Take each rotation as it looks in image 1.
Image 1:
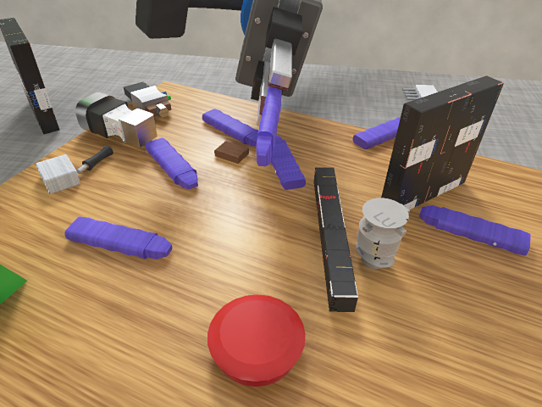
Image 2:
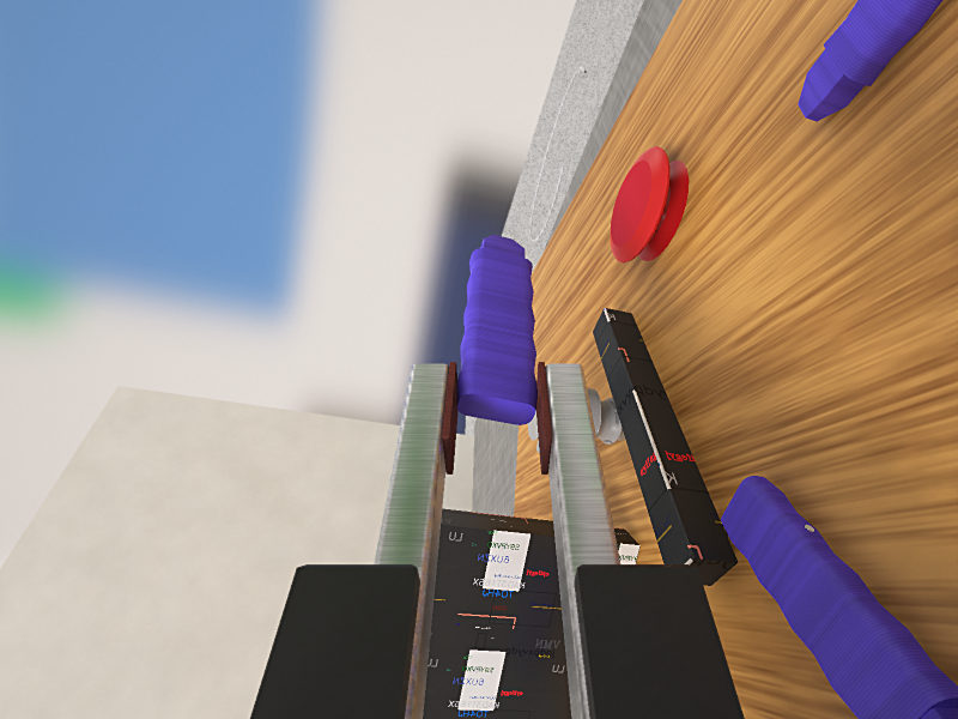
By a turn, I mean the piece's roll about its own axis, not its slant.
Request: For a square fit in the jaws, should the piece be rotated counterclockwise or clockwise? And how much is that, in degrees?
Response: clockwise, 14.9°
